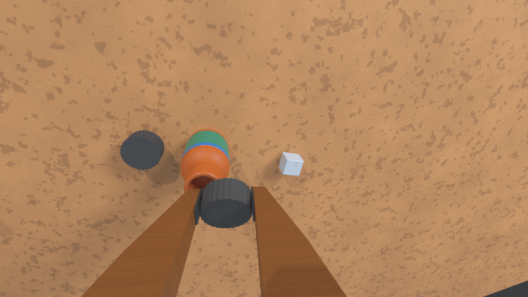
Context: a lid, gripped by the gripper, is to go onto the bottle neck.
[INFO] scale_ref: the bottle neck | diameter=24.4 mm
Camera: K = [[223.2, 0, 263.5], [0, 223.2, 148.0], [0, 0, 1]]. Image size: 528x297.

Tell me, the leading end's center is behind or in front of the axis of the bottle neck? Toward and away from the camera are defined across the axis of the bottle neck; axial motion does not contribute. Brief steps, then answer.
Leading end at [227, 193], bottle neck at [203, 189]
Gap along the axis ≈ 10.2 mm
Pushed straight on, it lands at [226, 184]
Its miss has a component of 4.3 px toward the viewer
Scale that way ≈ 1.26 px/mm
Offset = 4.3 / 1.26 = 3.4 mm
=> In front

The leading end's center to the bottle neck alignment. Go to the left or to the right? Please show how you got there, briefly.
Leading end at [227, 193], bottle neck at [203, 189]
Gap along the axis ≈ 10.2 mm
Pushed straight on, it lands at [226, 184]
Its miss has a component of 23.6 px to the right
Scale that way ≈ 1.55 px/mm
Offset = 23.6 / 1.55 = 15.2 mm
=> Left

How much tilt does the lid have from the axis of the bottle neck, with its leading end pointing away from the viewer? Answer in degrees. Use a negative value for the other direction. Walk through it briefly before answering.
Leading end at [227, 193]
10 mm back along its center line: [226, 207]
If it were straight, that would be at [227, 204]
The difference has a component of 3.6 px away from the viewer
At about 1.36 px/mm, that's 3.6 / 1.36 = 2.6 mm
Its rear end leans asin(2.6 / 10) = 15° that way, so its leading end points toward the viewer
=> -15

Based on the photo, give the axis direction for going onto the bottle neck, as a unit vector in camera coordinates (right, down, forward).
[-0.17, -0.43, 0.89]

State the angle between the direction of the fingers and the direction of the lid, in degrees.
21°

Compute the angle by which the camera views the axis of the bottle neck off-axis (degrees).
35°

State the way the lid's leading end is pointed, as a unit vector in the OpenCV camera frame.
[-0.08, -0.65, 0.76]
